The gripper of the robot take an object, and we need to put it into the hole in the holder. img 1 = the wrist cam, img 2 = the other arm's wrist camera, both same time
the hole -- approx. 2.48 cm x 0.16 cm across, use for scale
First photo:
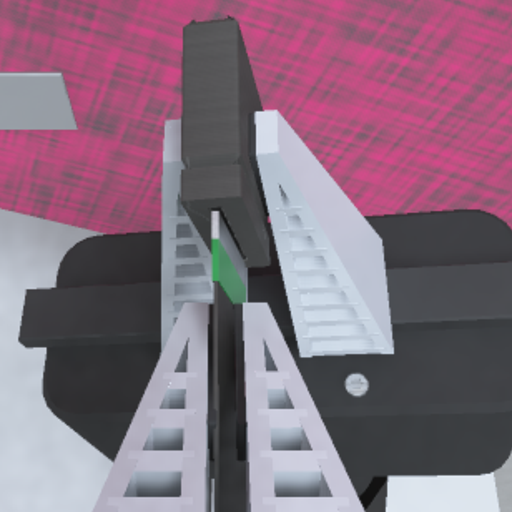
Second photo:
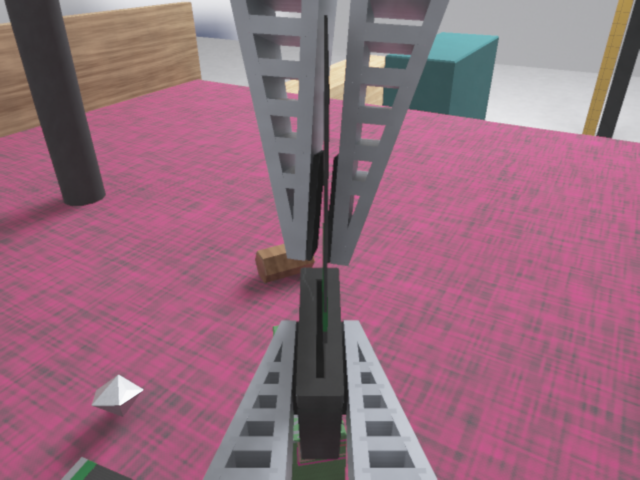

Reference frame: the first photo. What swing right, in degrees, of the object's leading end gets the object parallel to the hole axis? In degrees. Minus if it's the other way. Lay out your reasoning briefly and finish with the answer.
Leading end at [230, 240]
30 mm back along its center line: [232, 449]
If it were straight, that would be at [233, 449]
The difference has a component of 0.4 px left
At about 7.37 px/mm, that's 0.4 / 7.37 = 0.1 mm
Its back end leans asin(0.1 / 30) = 0° that way
=> 0

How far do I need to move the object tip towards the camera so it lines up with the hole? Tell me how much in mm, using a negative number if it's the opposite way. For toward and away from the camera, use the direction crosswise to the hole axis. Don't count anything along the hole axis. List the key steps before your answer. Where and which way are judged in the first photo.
The first photo: leading end at [230, 240], hole at [229, 236]
The second photo: leading end at [324, 295], hole at [320, 324]
Let g be the gap along the axis, d the offset away from the first photo's camera, and s the offset to the right in the first photo
s ≈ 0.1 mm
In the first photo it looks 0.5 mm out along the axis: 0.94 g + 0.34 d = 0.5
In the second photo it looks 6.2 mm out along the axis: 0.58 g - 0.8 d - 0.13 s = 6.2
Solving: g = 2.6 mm, d = -5.8 mm
=> -5.8

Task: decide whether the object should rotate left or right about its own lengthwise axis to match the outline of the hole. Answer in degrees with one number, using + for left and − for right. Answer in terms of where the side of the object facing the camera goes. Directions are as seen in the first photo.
0

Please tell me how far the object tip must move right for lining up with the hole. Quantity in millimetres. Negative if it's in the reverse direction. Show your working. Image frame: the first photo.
Leading end at [230, 240], hole at [229, 236]
Gap along the axis ≈ 2.7 mm
Pushed straight in, it lands at [229, 223]
Its miss has a component of 0.3 px right
Scale that way ≈ 6.38 px/mm
Offset = 0.3 / 6.38 = 0.0 mm
=> 0.0

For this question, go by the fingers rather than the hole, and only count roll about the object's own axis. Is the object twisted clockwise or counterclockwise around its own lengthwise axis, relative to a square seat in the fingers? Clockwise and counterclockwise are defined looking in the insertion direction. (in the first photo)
counterclockwise
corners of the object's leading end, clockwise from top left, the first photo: [212, 211], [218, 211], [245, 264], [239, 264]
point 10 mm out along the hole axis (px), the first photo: [230, 298]
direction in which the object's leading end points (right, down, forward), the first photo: [0.01, -0.90, 0.44]
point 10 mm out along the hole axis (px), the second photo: [320, 294]
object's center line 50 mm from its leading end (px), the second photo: [326, 74]
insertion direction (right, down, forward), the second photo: [0.00, 0.71, 0.70]
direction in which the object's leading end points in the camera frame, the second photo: [0.00, 0.71, 0.70]
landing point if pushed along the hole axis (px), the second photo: [324, 303]

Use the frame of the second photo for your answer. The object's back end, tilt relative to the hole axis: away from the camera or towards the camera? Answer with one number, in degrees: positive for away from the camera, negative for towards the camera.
0
